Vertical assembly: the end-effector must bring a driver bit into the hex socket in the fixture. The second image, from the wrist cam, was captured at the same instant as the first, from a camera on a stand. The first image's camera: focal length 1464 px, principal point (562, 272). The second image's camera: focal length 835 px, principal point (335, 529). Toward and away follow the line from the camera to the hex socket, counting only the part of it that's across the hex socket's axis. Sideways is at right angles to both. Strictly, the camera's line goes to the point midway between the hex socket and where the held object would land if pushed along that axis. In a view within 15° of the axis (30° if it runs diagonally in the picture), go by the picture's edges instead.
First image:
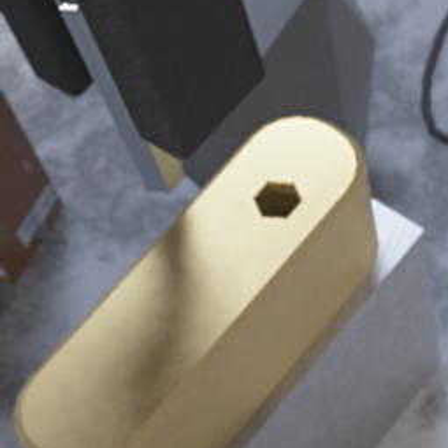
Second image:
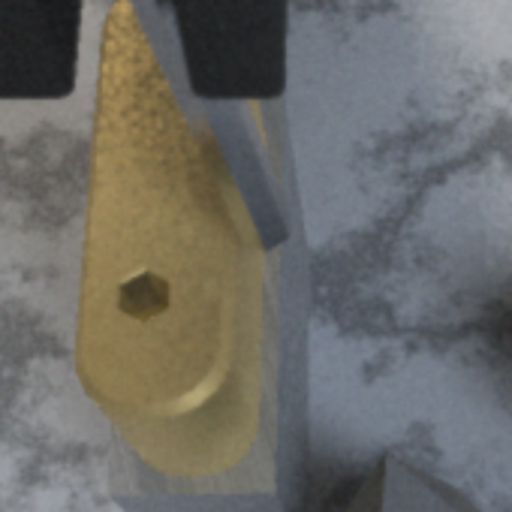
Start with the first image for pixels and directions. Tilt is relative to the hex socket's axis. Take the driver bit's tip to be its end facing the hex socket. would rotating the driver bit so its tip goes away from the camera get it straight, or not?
no
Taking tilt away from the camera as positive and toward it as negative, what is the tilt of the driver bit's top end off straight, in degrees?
-10.8°
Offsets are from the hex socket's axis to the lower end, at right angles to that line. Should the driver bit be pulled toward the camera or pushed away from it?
pulled
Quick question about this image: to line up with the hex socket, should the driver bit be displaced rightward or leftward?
It should be displaced rightward.
